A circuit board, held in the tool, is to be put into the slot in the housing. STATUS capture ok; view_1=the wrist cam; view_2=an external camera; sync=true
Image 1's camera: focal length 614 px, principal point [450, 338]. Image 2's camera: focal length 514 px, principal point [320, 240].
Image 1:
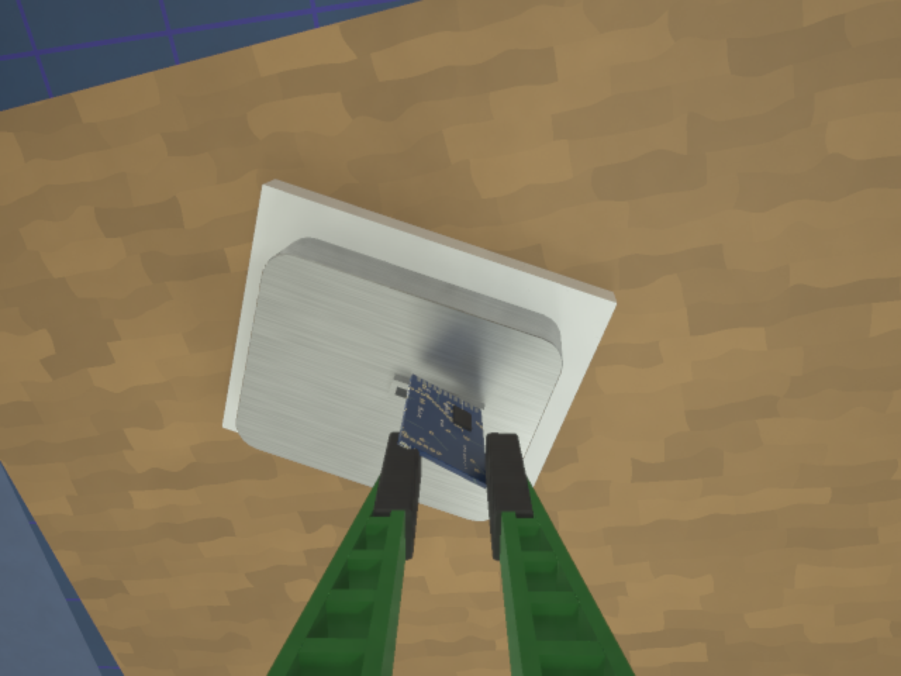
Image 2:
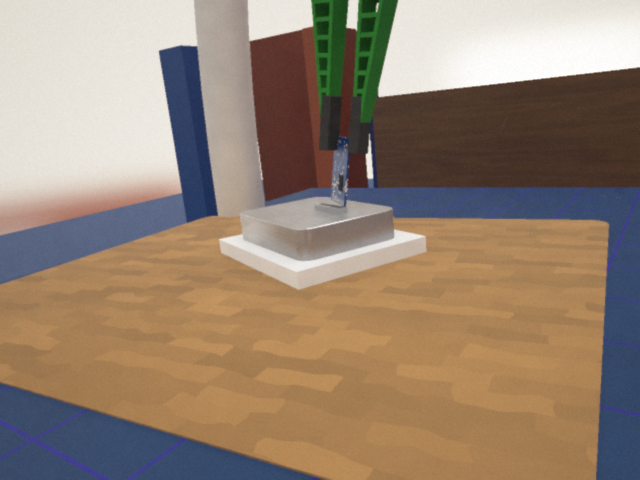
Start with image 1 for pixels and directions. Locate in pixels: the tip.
[446, 393]
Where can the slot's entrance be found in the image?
[435, 403]
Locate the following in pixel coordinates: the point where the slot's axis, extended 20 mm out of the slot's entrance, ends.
[425, 435]
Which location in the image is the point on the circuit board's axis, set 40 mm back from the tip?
[443, 451]
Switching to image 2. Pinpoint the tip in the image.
[338, 202]
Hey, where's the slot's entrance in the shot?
[330, 205]
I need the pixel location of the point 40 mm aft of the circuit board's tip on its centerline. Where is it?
[341, 147]
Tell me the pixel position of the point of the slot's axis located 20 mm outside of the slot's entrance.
[327, 178]
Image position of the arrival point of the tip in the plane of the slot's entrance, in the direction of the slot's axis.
[338, 204]
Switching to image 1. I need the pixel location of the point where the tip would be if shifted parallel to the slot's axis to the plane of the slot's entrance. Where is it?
[446, 392]
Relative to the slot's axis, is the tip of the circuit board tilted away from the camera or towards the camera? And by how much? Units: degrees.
Away, 7°
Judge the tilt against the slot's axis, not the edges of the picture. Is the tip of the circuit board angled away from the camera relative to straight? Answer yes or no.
yes
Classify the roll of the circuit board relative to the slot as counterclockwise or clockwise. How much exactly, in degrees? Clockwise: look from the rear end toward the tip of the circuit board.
Clockwise, 12°
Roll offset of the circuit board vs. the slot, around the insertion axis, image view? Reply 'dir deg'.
cw 12
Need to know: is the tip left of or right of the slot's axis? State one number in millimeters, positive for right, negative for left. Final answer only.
+2.5
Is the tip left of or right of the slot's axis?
Right
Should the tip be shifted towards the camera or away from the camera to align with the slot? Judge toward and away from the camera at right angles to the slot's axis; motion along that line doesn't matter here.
Away
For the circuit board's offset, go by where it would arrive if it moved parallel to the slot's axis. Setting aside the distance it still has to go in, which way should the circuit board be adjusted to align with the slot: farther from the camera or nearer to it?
Farther
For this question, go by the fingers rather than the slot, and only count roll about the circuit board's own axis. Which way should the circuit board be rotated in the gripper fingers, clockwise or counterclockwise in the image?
Counterclockwise
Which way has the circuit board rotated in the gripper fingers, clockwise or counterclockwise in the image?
Clockwise
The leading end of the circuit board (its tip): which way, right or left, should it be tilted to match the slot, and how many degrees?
Right, 5°
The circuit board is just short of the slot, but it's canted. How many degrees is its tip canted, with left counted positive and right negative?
+5°
